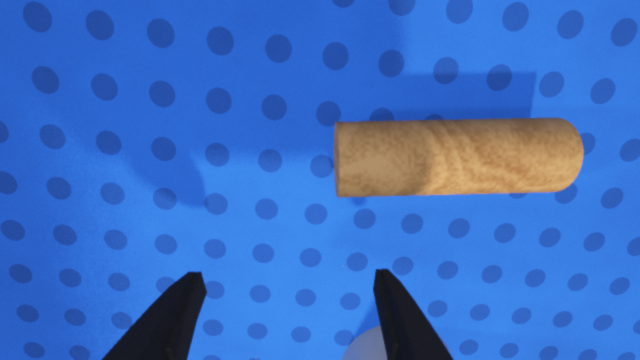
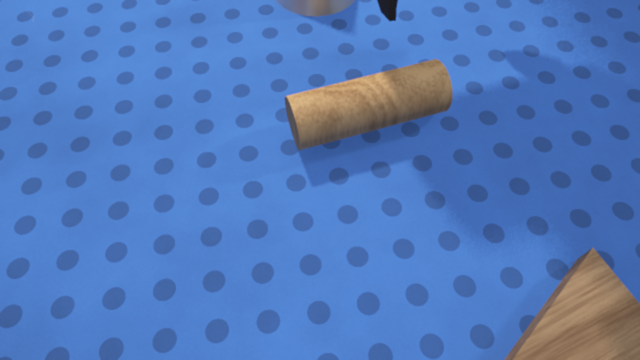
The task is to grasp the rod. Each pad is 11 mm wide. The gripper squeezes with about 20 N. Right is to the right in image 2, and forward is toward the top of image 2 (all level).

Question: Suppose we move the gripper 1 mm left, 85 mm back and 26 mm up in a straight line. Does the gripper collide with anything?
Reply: No
